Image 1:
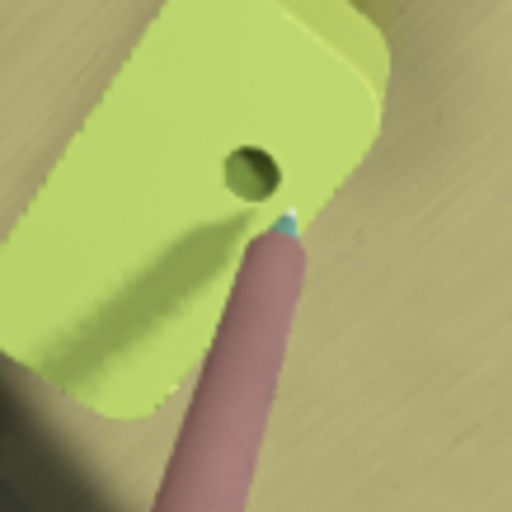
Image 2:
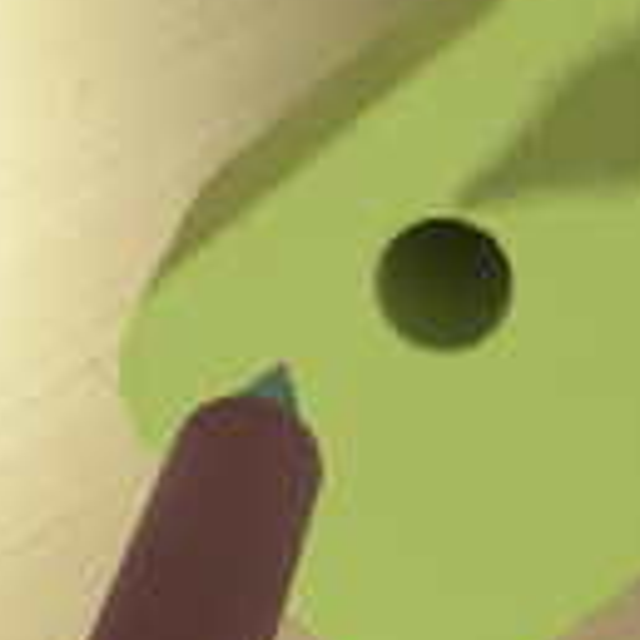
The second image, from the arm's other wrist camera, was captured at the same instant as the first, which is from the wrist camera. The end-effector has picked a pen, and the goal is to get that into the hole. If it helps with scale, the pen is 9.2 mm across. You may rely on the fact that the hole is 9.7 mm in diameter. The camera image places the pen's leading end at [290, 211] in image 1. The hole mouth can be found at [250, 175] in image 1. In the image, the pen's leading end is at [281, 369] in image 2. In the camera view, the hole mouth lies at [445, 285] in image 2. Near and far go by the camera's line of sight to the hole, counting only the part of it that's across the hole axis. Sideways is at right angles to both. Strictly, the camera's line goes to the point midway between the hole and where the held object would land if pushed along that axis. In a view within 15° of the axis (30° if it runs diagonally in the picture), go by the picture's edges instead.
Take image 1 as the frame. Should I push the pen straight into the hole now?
Not yet. Move the pen 7.8 mm left and 5.1 mm farther from the camera. Then push it straight in.
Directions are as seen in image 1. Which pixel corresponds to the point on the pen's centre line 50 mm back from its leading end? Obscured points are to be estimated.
[243, 365]
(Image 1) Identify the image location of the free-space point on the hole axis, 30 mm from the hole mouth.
[221, 247]
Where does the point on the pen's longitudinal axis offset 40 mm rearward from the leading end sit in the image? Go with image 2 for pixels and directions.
[197, 601]
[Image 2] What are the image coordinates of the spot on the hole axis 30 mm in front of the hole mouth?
[412, 425]
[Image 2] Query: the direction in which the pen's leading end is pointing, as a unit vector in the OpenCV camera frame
[0.01, -0.46, 0.89]
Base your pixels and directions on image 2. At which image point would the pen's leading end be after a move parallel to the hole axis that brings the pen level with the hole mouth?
[313, 281]
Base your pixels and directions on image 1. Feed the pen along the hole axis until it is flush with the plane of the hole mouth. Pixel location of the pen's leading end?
[304, 166]
